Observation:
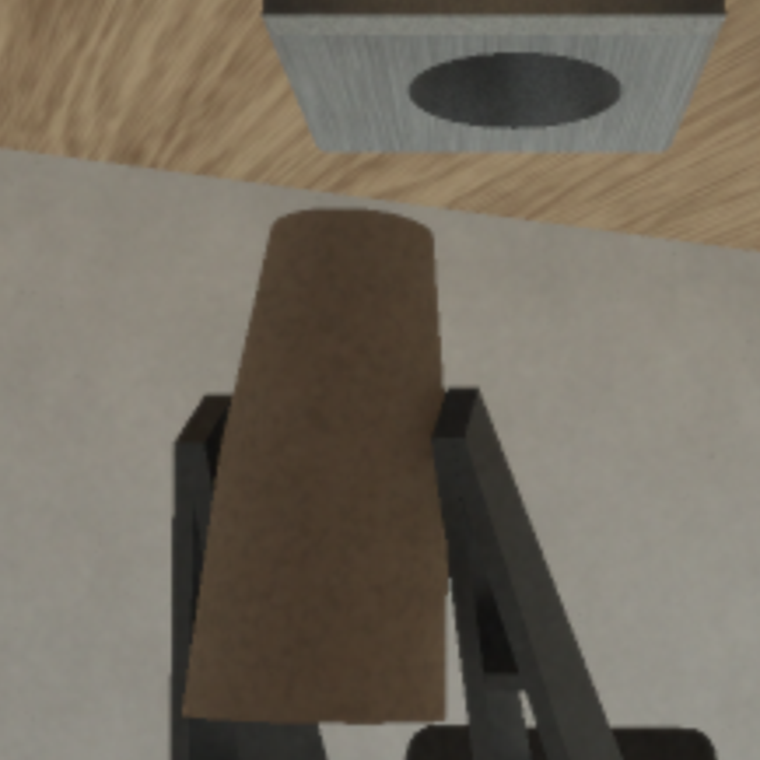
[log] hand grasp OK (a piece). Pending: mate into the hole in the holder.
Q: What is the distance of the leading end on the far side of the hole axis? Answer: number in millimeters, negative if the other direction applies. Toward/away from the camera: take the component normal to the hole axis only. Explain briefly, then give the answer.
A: Leading end at (352, 234), hole at (515, 93)
Gap along the axis ≈ 12.3 mm
Pushed straight in, it lands at (358, 107)
Its miss has a component of 16.3 px farther from the camera
Scale that way ≈ 3.74 px/mm
Offset = 16.3 / 3.74 = 4.4 mm
So: 4.4
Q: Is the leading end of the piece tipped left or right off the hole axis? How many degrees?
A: Right, 2°
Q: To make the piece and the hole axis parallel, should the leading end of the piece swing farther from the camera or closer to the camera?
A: Closer
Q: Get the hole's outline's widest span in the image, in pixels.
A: 214 px
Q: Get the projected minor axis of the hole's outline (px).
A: 76 px
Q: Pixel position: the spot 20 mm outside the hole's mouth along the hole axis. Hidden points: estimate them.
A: (516, 312)
